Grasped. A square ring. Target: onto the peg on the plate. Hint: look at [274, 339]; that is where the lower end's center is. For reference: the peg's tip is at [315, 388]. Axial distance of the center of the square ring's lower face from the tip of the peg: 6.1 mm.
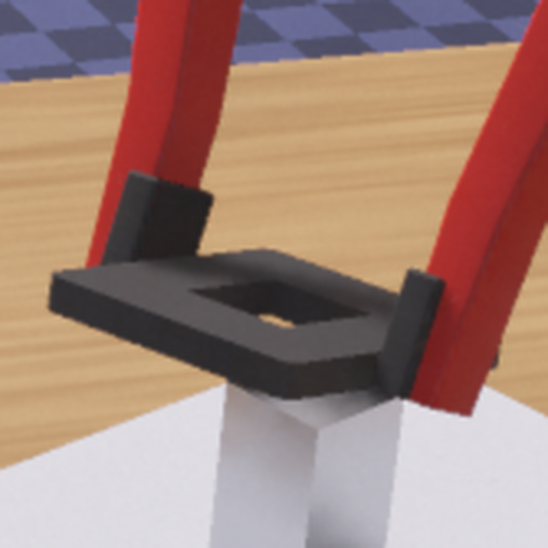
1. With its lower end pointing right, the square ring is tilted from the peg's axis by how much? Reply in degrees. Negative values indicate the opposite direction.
-2

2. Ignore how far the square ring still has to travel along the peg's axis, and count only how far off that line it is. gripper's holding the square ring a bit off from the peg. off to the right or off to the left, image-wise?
to the left

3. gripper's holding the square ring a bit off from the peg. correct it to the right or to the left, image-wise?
to the right

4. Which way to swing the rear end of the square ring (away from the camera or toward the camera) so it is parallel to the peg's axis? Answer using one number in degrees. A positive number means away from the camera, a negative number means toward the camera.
-12

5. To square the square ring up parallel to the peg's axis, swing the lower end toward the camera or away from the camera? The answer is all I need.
Away
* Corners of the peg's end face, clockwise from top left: [226, 381], [313, 347], [405, 395], [318, 430]
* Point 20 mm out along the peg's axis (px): [332, 246]
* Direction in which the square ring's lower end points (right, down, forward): [-0.18, 0.95, 0.24]
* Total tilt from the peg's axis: 12 degrees
